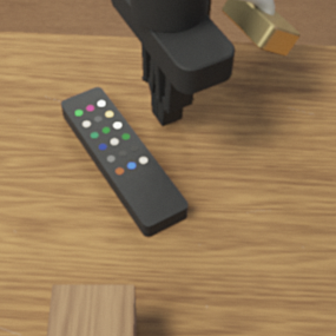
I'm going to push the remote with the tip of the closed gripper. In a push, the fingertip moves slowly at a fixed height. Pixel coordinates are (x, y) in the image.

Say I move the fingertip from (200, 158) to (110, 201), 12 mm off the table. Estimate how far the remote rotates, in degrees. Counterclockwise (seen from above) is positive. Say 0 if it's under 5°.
-40
